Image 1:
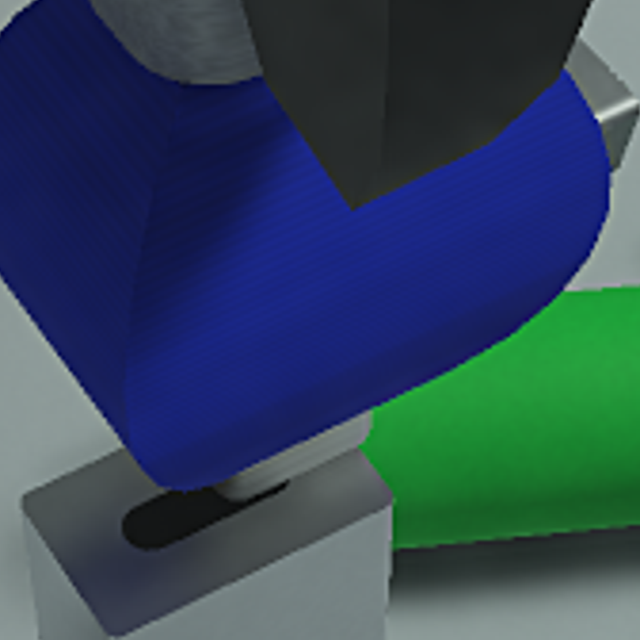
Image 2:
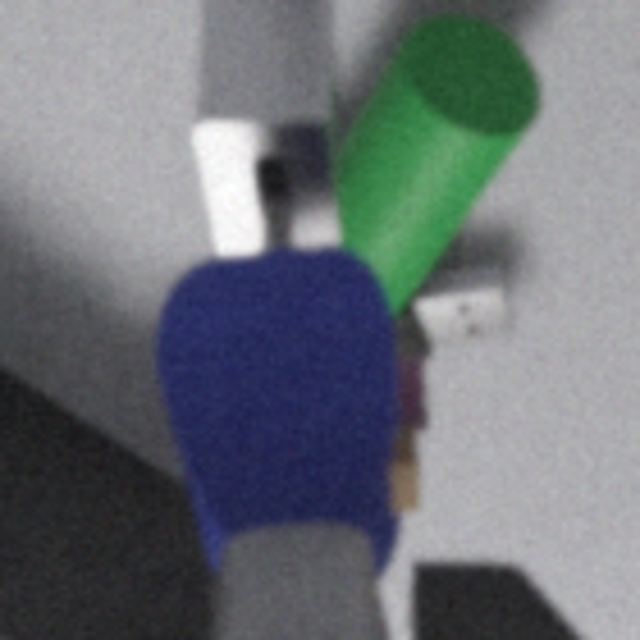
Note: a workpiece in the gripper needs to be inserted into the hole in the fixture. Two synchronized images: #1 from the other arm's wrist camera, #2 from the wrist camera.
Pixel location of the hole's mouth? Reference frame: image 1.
[207, 499]

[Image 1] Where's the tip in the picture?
[291, 455]

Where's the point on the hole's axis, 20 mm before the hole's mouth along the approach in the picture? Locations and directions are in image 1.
[196, 262]

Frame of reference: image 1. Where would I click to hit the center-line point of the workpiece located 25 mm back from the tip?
[274, 128]

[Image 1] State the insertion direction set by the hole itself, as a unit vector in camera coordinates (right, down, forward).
[-0.01, 0.52, 0.85]

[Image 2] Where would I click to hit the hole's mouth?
[270, 191]

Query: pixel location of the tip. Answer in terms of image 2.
[277, 230]

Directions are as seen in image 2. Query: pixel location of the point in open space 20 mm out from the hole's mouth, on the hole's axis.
[268, 379]

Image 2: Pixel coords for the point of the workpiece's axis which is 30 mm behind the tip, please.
[295, 516]

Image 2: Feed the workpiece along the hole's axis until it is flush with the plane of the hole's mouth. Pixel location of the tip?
[277, 228]

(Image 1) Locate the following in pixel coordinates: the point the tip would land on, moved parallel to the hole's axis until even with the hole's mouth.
[291, 458]

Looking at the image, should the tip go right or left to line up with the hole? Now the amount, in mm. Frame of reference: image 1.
Left, 5 mm

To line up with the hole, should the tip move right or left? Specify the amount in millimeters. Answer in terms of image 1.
Left, 5 mm

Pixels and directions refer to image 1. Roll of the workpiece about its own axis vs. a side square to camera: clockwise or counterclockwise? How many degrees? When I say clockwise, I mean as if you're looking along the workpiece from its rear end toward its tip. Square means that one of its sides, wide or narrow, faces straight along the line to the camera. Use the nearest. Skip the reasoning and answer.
Counterclockwise, 28 degrees

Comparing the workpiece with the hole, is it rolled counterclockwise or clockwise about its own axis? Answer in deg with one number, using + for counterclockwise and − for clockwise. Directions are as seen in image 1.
0

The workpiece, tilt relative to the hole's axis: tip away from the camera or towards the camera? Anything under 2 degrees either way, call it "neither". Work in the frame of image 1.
Towards

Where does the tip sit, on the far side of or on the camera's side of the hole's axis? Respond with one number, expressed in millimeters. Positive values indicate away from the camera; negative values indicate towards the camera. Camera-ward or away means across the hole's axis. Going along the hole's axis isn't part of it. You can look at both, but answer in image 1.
3
